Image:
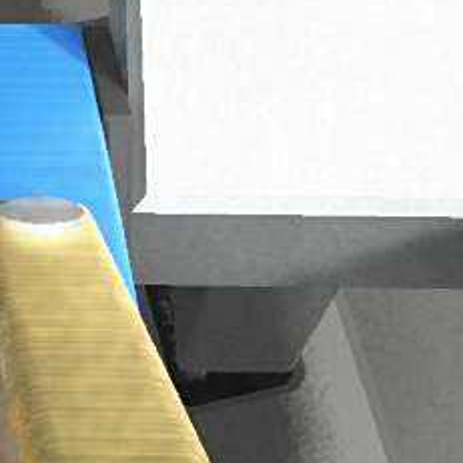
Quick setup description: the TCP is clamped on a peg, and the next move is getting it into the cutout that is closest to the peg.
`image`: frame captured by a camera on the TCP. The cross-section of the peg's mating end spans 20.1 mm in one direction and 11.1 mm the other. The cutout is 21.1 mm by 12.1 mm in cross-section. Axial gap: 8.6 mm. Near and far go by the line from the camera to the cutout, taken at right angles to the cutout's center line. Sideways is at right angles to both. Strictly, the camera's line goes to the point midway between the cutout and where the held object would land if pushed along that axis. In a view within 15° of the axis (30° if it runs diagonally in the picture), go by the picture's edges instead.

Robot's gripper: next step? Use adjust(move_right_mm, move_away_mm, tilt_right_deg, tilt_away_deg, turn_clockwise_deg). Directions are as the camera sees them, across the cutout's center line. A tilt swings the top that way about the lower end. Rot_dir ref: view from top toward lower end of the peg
adjust(-1.0, 0.1, 1, 1, -14)
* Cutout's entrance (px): (209, 290)
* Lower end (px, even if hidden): (229, 270)
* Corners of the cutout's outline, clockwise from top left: (122, 204), (236, 179), (299, 379), (180, 407)
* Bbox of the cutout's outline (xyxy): [122, 179, 299, 407]
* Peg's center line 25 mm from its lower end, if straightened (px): (267, 184)
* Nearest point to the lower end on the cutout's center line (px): (220, 265)
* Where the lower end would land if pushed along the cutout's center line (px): (217, 295)
